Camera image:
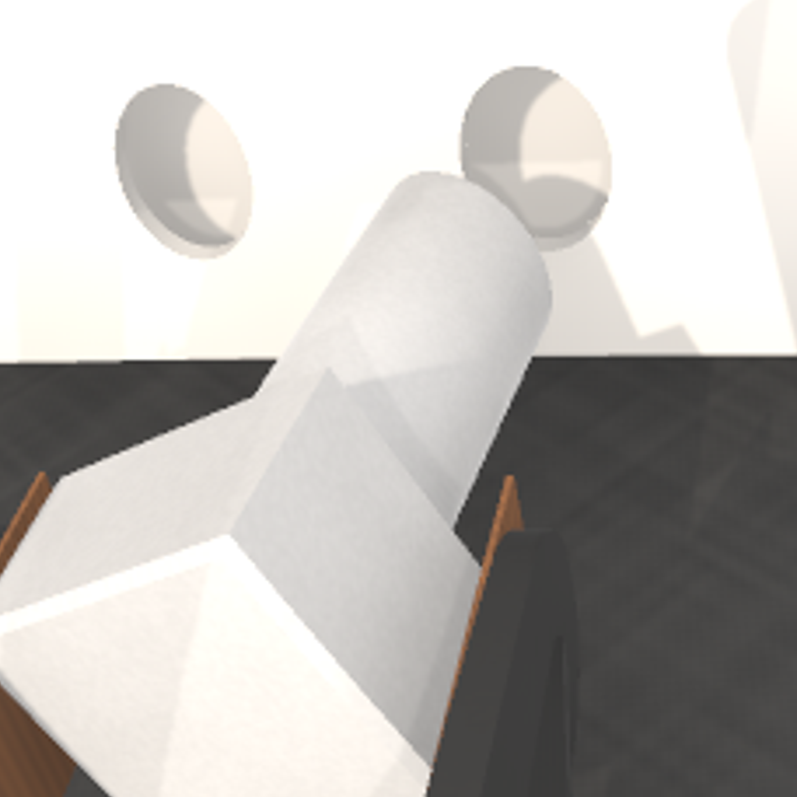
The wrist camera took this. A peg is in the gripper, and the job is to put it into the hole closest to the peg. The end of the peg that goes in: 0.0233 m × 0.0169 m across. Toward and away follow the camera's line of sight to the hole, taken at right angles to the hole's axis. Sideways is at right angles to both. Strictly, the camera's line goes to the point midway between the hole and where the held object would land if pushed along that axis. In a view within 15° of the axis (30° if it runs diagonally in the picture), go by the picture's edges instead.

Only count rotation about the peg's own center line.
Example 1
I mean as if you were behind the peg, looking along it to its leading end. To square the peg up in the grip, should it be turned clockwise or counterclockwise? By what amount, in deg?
Clockwise, 25 degrees
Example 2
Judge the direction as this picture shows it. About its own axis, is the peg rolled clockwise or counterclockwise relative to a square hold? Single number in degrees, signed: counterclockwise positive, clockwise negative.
25
